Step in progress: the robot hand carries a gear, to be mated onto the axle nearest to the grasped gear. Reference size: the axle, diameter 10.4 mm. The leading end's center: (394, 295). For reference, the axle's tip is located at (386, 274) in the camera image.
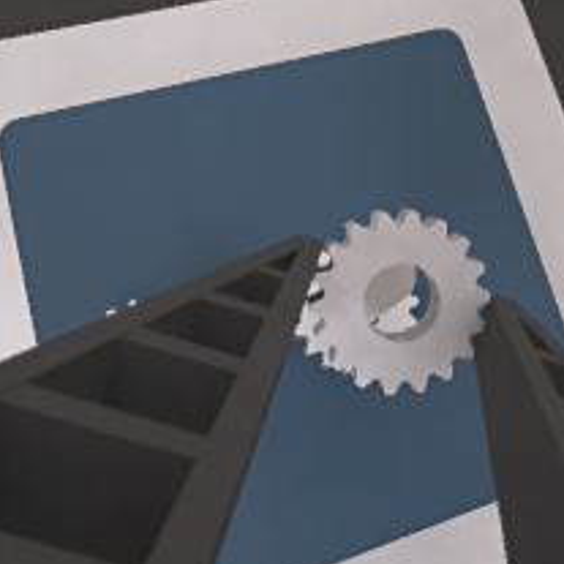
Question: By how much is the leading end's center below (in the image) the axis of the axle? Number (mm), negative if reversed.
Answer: +5

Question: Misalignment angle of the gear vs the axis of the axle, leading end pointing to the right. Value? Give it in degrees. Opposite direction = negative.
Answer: +0.4

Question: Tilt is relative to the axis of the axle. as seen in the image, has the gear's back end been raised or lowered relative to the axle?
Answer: it's been lowered.

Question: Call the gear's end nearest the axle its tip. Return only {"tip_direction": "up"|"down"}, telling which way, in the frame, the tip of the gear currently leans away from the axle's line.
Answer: {"tip_direction": "up"}
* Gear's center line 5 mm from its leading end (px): (399, 300)
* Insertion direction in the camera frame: [-0.19, 0.32, 0.93]
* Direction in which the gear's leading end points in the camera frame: [-0.18, 0.03, 0.98]

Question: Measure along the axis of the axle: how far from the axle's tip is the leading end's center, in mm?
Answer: Hard to tell from nearly end-on: about 4 to 20 mm. A side view would help.
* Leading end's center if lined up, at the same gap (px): (396, 265)
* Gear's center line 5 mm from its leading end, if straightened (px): (399, 290)
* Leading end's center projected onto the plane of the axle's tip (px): (384, 302)
